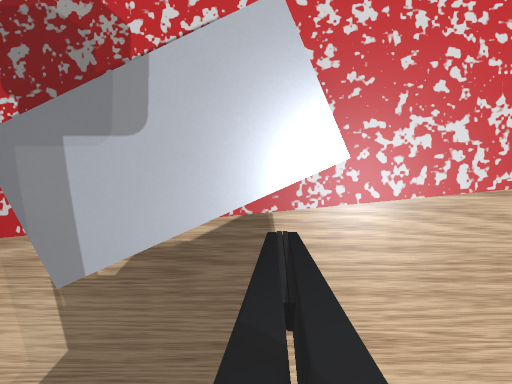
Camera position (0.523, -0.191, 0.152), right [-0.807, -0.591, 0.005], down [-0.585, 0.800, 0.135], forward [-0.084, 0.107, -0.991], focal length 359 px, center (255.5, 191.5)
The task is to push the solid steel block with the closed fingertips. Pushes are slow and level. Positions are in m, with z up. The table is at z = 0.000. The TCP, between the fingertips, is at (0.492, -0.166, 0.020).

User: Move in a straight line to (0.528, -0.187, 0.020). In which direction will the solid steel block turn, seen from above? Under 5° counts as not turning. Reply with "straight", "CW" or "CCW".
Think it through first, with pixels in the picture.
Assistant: The push goes from (281, 245) to (236, 143).
In the picture, it goes mostly up.
The center of mass is at (183, 146). Projected to the push's height, it's at (188, 146).
The push's line passes right of the center of mass.
Pushing up, right of the center of mass, turns it counterclockwise.
Answer: CCW

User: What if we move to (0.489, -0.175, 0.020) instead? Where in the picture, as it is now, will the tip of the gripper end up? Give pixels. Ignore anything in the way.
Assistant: (301, 230)

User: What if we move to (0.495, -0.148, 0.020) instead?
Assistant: (246, 275)

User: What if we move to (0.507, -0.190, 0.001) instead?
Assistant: (282, 168)

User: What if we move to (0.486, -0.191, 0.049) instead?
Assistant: (354, 218)
